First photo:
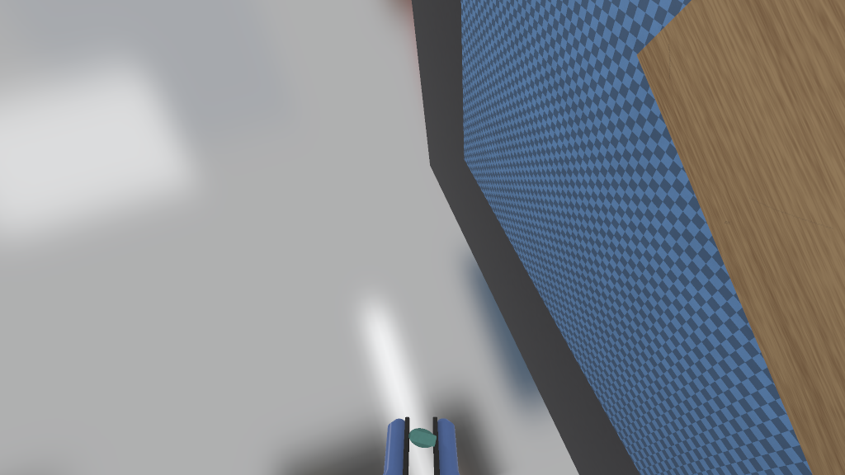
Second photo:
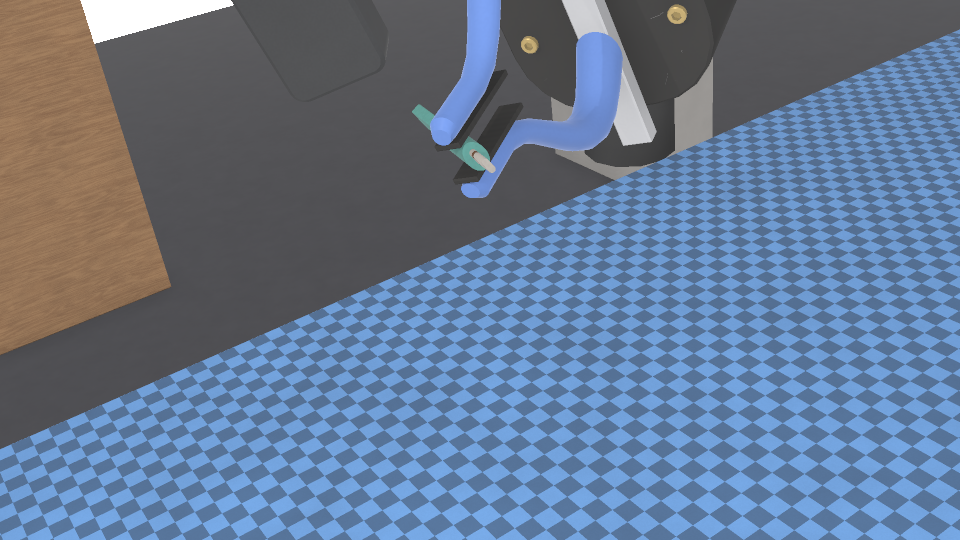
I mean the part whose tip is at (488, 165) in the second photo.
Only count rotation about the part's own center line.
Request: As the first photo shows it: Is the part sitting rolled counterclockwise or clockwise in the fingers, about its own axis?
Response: clockwise
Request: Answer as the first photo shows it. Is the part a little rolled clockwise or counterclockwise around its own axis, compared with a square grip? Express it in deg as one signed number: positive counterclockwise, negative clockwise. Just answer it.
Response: -14
